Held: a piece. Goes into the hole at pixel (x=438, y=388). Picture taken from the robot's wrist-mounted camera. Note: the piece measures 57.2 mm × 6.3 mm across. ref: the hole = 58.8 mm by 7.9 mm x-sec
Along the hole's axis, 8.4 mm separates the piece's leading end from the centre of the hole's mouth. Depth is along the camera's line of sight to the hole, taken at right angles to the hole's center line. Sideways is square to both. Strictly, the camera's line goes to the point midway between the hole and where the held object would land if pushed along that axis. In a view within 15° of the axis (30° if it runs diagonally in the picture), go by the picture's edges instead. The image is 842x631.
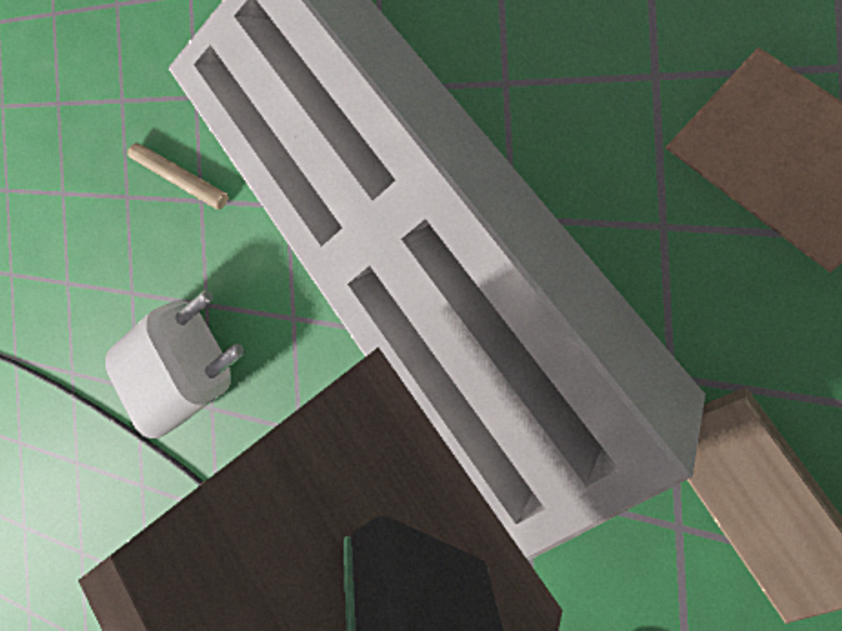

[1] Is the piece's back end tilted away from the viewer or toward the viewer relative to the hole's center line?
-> toward

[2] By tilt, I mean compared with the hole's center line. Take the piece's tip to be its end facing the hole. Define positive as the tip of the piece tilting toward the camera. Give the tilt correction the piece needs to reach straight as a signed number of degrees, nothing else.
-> 7

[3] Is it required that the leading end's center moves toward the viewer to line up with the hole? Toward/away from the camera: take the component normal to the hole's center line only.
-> yes

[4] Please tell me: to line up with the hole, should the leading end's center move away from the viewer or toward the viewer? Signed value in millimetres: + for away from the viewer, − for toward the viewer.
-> -7

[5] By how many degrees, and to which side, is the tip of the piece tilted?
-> 2° to the left

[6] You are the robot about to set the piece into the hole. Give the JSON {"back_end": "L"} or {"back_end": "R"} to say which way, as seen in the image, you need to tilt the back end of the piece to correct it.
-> {"back_end": "L"}
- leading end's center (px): (453, 477)
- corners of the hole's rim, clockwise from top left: (347, 284), (369, 265), (545, 509), (515, 525)
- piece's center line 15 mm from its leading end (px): (432, 512)
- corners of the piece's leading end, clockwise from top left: (358, 362), (378, 346), (563, 609), (536, 623)
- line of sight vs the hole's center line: 32°
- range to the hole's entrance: 17.2 cm
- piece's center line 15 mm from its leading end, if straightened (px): (424, 516)
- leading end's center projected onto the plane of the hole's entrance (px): (467, 457)
